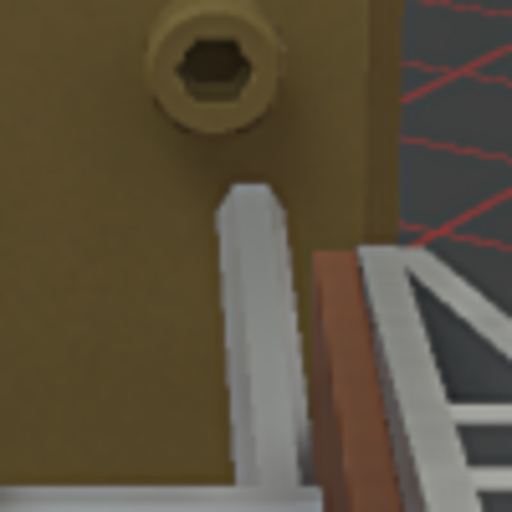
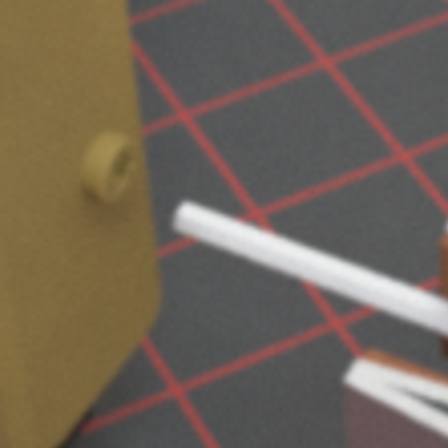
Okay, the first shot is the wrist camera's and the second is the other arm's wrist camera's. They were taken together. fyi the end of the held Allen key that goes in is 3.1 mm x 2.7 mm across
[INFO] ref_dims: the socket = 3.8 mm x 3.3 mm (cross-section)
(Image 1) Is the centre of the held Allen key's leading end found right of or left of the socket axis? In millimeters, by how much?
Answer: 1 mm right

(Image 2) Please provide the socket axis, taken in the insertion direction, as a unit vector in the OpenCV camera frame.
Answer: [-0.87, -0.32, 0.38]

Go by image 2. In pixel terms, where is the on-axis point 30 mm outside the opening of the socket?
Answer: (396, 273)

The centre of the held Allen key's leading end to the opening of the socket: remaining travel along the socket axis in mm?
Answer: 5 mm

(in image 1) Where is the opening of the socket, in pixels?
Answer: (215, 72)

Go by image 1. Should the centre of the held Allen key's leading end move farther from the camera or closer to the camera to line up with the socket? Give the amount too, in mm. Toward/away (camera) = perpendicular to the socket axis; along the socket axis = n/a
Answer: 5 mm closer

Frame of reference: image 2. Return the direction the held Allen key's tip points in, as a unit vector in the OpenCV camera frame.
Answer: [-0.87, -0.33, 0.37]

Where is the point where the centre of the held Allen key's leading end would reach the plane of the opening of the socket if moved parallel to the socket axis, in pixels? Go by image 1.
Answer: (246, 175)

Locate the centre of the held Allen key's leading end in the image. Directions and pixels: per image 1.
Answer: (250, 210)

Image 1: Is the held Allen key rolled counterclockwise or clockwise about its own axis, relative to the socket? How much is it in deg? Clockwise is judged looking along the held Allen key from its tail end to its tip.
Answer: 0°

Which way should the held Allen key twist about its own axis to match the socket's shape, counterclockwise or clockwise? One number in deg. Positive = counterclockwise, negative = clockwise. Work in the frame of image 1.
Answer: 0

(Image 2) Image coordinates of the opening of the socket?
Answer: (121, 172)

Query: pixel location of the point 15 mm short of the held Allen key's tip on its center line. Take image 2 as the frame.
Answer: (314, 268)

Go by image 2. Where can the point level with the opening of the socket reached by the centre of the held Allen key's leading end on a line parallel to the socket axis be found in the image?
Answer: (134, 199)

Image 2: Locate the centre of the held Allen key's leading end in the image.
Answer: (180, 217)

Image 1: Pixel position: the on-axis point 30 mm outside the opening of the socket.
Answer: (232, 286)

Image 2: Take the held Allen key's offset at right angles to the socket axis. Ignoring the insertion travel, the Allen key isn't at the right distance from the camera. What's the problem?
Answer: It's too far from the camera.

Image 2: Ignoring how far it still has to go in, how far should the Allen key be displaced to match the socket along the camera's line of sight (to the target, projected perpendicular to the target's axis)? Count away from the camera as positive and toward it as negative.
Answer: -5 mm
